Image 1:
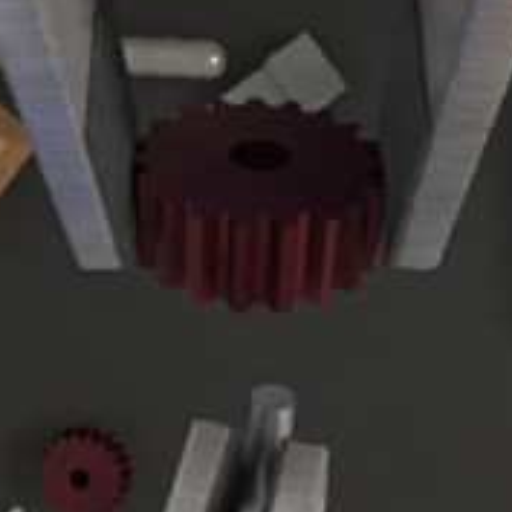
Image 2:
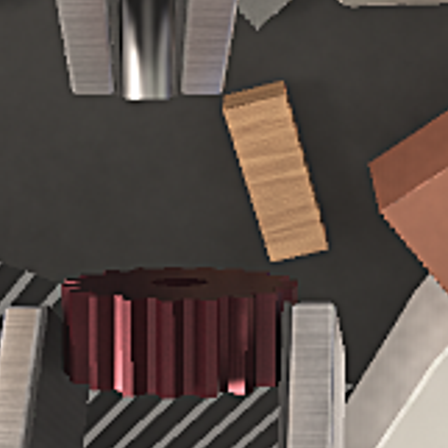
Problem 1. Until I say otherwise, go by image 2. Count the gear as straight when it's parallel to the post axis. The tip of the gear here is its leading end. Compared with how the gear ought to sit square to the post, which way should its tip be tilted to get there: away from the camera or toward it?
Toward it

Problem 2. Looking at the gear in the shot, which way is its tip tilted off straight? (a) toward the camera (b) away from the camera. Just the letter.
b

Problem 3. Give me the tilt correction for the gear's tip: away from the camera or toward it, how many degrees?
Toward the camera, 7°

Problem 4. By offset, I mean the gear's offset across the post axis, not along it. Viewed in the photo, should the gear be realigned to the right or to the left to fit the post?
Left

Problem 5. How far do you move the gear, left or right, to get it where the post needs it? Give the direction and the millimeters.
4.8 mm left

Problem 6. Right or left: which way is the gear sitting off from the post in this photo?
right
